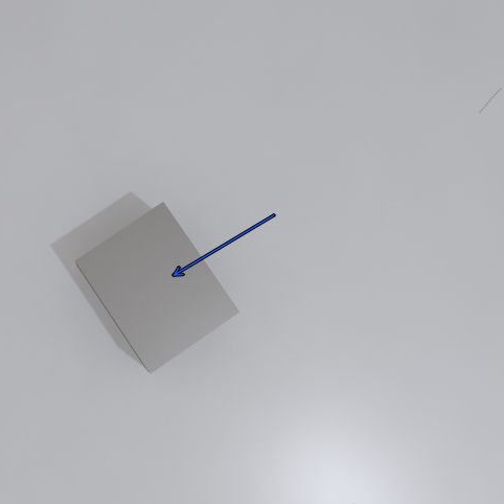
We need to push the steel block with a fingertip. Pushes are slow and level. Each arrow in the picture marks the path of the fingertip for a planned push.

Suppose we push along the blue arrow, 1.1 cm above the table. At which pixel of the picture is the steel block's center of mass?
[153, 287]

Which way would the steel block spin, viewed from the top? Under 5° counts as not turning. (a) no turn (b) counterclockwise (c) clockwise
a
